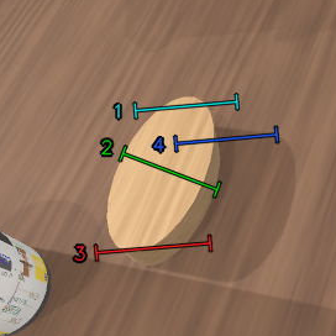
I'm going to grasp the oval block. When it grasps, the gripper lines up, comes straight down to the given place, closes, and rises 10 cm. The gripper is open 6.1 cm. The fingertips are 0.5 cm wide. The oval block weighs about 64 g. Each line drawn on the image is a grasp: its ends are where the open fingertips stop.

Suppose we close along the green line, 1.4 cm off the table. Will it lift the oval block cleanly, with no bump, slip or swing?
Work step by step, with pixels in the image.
Open fingertips: [122, 153] and [217, 189]
Way in: clear.
The fingers overlap it by 1.5 cm from their tips.
Width at the pads: 4.7 cm
Once gripped, the pads press on it about 5° from head-on.
Weight: about 64 g
Center of mass: [168, 180], 0.6 cm horizontally from the middle of where it's gripped
The pads can hold that.
Answer: Yes
